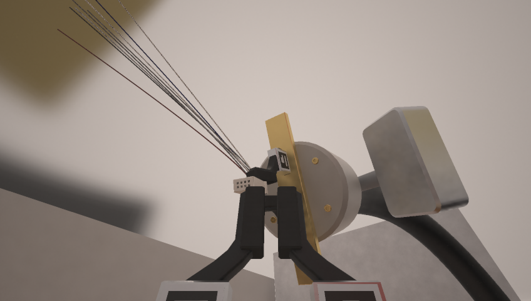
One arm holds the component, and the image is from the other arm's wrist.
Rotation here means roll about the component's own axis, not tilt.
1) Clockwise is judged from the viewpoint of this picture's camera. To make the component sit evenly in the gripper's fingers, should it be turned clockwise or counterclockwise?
Counterclockwise

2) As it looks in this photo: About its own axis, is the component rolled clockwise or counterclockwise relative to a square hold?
Clockwise

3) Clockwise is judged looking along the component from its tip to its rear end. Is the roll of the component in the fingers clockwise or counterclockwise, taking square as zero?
Clockwise
